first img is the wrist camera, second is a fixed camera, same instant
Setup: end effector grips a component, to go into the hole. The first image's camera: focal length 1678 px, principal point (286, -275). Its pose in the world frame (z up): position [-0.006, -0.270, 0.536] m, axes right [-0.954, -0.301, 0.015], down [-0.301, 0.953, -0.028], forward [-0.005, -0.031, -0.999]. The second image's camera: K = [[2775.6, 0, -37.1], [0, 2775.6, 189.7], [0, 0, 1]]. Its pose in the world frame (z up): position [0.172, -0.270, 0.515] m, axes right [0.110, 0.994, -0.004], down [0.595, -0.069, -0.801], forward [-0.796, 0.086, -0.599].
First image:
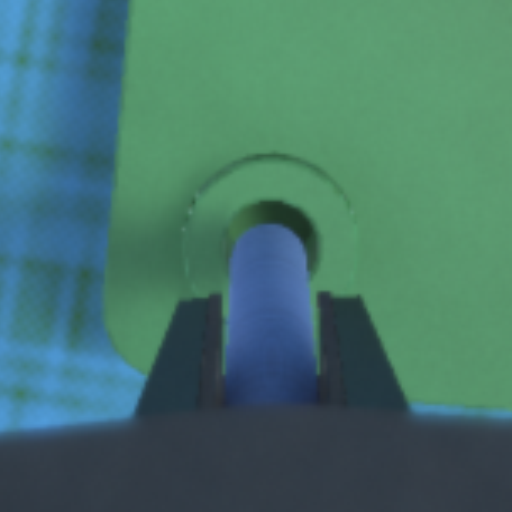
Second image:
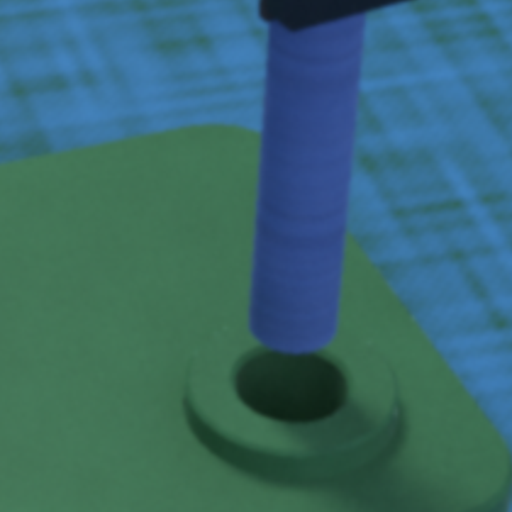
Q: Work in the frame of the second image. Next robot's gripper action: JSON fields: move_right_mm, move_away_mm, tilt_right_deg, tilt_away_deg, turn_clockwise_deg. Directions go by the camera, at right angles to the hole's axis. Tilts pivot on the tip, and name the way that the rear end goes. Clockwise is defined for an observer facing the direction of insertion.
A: {"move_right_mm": 0.4, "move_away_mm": 0.6, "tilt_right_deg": 0, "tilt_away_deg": 0, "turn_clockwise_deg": 0}
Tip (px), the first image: (268, 261)
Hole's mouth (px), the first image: (270, 248)
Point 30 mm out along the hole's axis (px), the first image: (272, 336)
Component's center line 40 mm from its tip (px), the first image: (271, 395)
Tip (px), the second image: (292, 324)
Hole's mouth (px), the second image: (291, 381)
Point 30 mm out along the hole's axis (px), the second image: (314, 123)
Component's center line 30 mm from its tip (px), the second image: (314, 56)
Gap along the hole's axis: 7.4 mm
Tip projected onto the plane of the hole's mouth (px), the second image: (287, 385)
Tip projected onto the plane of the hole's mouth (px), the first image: (268, 242)
